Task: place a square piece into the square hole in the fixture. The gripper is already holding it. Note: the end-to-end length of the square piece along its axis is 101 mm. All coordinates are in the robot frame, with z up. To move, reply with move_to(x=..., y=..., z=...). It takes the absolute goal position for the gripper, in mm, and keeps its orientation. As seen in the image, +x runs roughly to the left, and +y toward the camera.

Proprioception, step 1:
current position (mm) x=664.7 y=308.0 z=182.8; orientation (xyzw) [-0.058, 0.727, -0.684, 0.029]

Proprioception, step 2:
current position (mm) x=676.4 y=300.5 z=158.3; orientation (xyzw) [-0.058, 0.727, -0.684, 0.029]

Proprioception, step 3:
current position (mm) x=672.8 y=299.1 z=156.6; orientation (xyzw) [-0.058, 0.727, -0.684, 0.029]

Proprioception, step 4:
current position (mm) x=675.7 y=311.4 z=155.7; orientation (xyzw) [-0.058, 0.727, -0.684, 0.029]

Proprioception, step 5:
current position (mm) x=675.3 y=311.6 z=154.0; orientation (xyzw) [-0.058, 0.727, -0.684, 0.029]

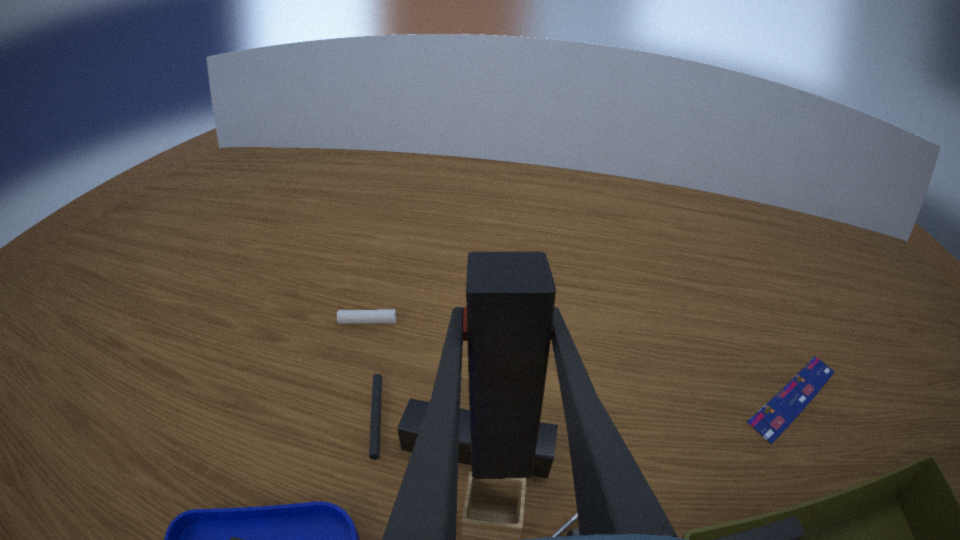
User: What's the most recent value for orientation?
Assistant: [-0.058, 0.727, -0.684, 0.029]

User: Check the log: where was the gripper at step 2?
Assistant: x=676.4 y=300.5 z=158.3

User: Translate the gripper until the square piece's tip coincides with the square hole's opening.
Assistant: move_to(x=675.4, y=316.0, z=113.4)
